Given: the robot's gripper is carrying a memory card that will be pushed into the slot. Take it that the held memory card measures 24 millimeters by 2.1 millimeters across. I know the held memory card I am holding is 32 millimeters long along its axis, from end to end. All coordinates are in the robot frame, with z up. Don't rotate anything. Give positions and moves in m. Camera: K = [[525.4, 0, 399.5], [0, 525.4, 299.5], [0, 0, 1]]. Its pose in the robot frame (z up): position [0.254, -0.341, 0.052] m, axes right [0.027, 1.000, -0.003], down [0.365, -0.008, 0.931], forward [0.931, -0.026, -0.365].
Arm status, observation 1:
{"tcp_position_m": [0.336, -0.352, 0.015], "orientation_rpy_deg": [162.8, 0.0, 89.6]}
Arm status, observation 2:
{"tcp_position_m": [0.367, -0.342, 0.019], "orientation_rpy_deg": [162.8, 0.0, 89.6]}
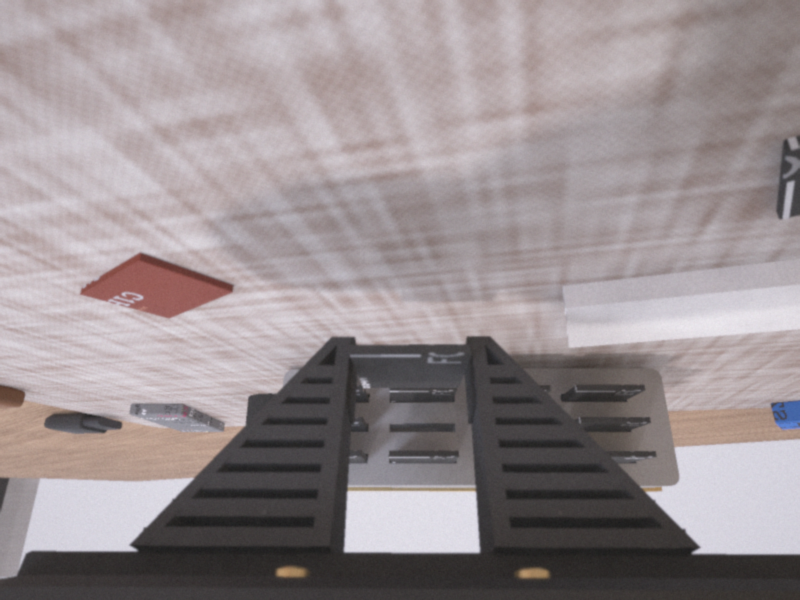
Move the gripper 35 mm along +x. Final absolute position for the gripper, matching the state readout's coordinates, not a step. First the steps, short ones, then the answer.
Now at [0.367, -0.342, 0.019]
Move by [0.035, 0.000, 0.000]
x: 0.367 + 0.035 = 0.402
y: -0.342 + 0.000 = -0.342
z: 0.019 + 0.000 = 0.019
So: [0.402, -0.342, 0.019]
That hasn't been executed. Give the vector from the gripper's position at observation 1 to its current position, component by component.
[0.031, 0.010, 0.004]
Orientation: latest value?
[162.8, 0.0, 89.6]
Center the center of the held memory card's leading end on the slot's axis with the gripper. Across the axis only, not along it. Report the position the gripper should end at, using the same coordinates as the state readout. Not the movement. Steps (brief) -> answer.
Now at [0.367, -0.342, 0.019]
Move by [0.000, 0.004, 0.001]
x: 0.367 + 0.000 = 0.367
y: -0.342 + 0.004 = -0.338
z: 0.019 + 0.001 = 0.020
So: [0.367, -0.338, 0.020]
